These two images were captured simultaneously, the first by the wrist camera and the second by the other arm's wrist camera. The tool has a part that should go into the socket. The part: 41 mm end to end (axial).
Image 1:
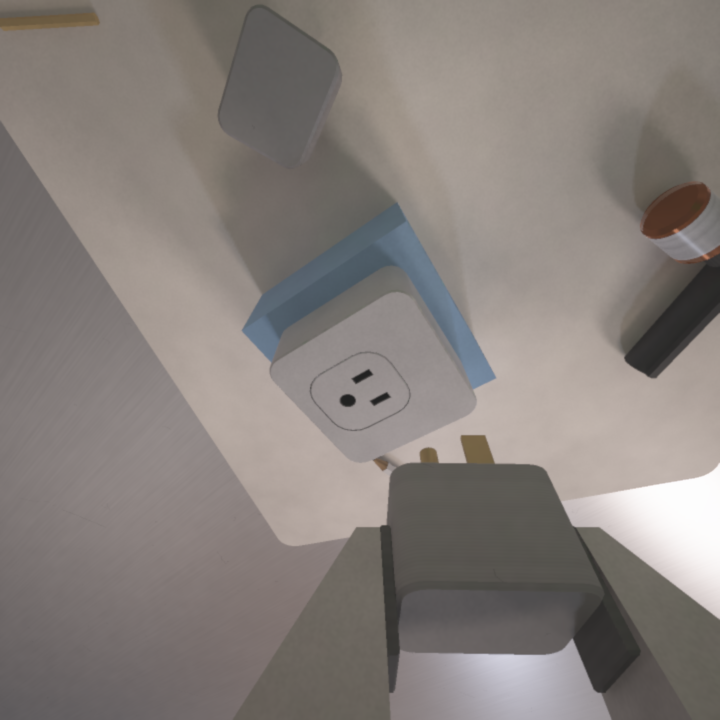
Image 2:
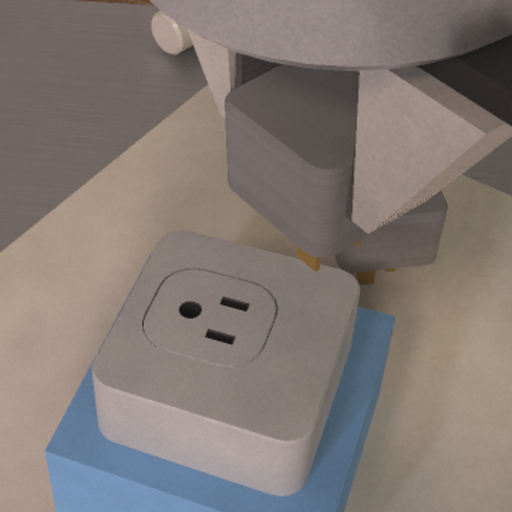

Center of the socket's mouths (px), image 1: [360, 394]
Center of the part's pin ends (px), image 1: [449, 452]
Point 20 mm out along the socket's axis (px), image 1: [360, 429]
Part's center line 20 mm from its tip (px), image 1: [465, 519]
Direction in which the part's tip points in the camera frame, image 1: [0.02, -0.57, 0.82]
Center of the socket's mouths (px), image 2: [210, 315]
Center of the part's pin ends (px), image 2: [314, 239]
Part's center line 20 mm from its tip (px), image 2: [317, 178]
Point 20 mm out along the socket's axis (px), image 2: [210, 266]
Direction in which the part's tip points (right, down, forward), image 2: [0.13, 0.69, 0.71]
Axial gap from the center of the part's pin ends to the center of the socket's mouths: 42.6 mm
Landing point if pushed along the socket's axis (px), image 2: [301, 349]
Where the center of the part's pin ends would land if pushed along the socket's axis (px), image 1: [426, 366]

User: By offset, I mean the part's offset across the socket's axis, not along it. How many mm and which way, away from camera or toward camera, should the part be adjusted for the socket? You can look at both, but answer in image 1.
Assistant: 8.7 mm away from the camera.

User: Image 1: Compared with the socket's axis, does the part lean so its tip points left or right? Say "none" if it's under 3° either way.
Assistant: none

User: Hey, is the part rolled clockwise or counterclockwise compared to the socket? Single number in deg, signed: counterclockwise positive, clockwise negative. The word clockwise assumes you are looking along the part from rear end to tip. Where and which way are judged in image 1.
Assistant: -34

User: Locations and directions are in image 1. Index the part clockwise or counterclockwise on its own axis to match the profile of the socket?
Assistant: Counterclockwise

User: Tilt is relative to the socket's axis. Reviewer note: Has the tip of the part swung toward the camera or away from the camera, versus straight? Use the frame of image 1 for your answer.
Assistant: The tip has swung 3° toward the camera.

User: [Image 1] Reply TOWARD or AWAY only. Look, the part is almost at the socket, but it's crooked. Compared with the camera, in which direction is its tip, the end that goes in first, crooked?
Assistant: TOWARD

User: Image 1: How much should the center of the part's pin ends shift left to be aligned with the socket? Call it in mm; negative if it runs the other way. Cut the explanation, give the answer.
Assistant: +25.9

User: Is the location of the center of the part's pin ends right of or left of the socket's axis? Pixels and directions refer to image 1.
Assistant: Right

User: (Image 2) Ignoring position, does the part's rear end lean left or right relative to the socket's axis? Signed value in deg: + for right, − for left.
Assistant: -3

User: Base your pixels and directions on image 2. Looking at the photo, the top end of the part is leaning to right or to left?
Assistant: left
